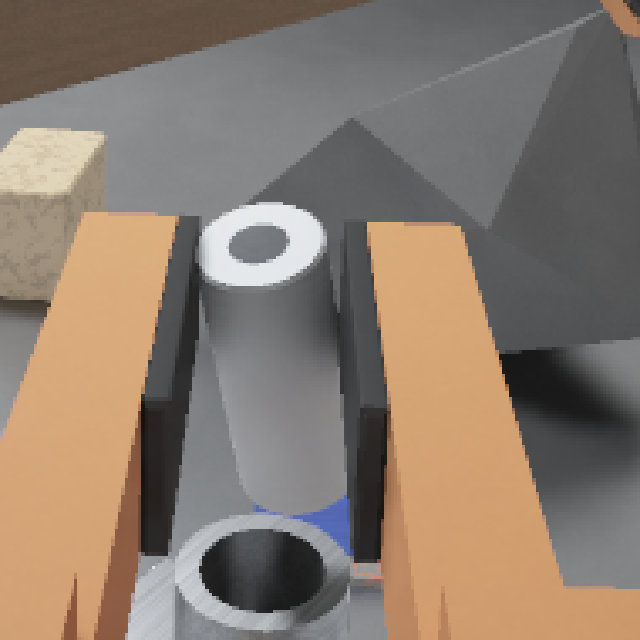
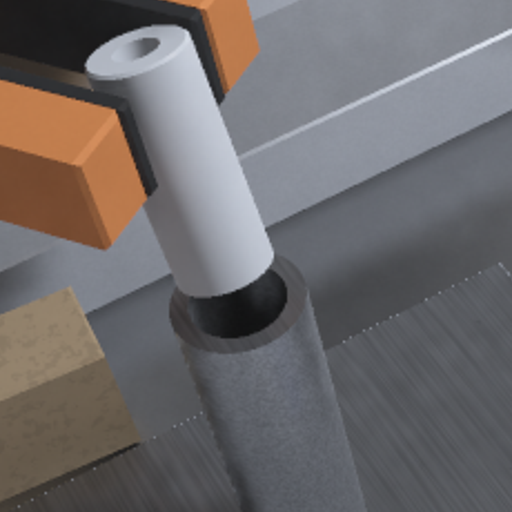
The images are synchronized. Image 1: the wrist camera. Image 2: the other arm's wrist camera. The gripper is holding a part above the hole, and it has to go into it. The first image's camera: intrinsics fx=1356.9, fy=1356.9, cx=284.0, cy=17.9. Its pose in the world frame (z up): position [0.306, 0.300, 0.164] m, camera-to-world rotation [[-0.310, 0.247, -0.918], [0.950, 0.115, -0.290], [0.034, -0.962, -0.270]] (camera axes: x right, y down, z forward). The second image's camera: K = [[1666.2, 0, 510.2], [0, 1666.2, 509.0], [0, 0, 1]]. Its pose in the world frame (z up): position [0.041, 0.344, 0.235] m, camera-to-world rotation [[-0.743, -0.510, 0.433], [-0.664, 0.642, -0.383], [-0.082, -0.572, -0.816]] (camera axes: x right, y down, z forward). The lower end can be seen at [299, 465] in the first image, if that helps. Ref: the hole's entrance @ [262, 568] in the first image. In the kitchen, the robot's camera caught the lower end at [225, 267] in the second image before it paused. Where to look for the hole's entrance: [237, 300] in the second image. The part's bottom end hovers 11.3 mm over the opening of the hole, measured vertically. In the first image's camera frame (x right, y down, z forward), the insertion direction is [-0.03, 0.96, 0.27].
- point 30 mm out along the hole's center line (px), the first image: [271, 324]
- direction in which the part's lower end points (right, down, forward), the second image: [0.23, 0.74, 0.63]
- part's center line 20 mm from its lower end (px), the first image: [274, 330]
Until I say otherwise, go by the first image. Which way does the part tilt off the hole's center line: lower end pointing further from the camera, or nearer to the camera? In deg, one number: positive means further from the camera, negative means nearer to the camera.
15
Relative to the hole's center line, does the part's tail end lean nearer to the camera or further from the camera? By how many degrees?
15 degrees nearer
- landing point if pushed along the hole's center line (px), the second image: [243, 324]
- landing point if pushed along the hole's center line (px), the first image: [295, 552]
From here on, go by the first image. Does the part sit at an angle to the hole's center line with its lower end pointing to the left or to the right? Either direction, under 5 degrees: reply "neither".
right
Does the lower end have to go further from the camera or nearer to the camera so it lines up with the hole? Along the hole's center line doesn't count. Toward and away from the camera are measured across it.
nearer
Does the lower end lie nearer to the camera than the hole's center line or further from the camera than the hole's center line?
further
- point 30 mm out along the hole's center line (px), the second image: [185, 138]
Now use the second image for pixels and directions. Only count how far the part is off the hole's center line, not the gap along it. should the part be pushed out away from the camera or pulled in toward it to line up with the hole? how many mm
pushed out away from the camera, 4.7 mm
